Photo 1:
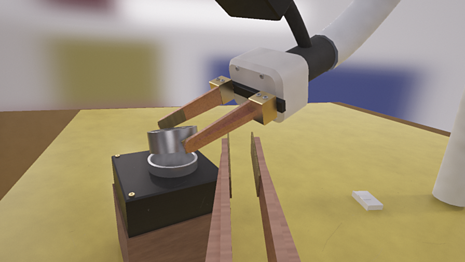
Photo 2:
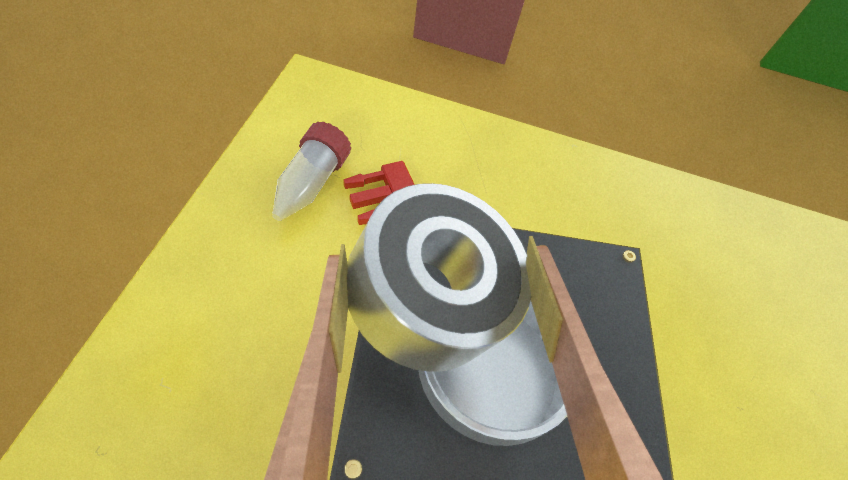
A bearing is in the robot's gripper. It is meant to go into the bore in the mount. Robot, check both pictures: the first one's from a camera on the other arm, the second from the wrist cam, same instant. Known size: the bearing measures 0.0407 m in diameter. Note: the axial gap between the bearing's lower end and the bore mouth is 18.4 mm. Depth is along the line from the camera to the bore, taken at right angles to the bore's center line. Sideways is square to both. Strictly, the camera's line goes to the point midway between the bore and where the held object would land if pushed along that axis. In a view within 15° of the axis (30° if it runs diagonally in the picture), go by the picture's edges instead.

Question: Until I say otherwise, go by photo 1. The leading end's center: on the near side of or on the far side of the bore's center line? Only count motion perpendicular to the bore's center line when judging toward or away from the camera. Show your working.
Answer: Photo 1: leading end at (175, 149), bore at (173, 157)
Photo 2: leading end at (424, 289), bore at (503, 350)
Let g be the gap along the axis, d the offset away from photo 1's camera, and s the offset to the right in photo 1
s ≈ 2.1 mm
In photo 1 it looks 6.6 mm out along the axis: 0.92 g + 0.4 d = 6.6
In photo 2 it looks -24.1 mm across the axis (right is positive): 0.96 d + 0.27 s = -24.1
Solving: g = 18.3 mm, d = -25.7 mm
Answer: Near side

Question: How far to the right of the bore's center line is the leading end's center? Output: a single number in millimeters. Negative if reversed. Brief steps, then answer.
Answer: Leading end at (175, 149), bore at (173, 157)
Gap along the axis ≈ 18.4 mm
Pushed straight in, it lands at (175, 168)
Its miss has a component of 2.4 px right
Scale that way ≈ 1.14 px/mm
Offset = 2.4 / 1.14 = 2.1 mm
Answer: 2.1

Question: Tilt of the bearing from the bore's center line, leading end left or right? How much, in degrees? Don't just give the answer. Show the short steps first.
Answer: Leading end at (175, 149)
10 mm back along its center line: (173, 137)
If it were straight, that would be at (174, 137)
The difference has a component of 1.3 px left
At about 1.24 px/mm, that's 1.3 / 1.24 = 1.0 mm
Its back end leans asin(1.0 / 10) = 6° that way, so its leading end points right
Answer: 6° right

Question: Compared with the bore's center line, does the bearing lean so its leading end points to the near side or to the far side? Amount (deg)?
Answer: 14° to the near side
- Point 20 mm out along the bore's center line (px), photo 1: (172, 137)
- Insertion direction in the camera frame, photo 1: [-0.05, 0.95, 0.31]
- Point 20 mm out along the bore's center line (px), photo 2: (525, 323)
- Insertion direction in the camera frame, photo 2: [-0.12, 0.52, 0.85]
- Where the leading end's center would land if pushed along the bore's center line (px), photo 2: (416, 318)

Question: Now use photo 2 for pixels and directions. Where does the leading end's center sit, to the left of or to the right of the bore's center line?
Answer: Left

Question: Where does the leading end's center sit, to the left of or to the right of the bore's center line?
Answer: Left
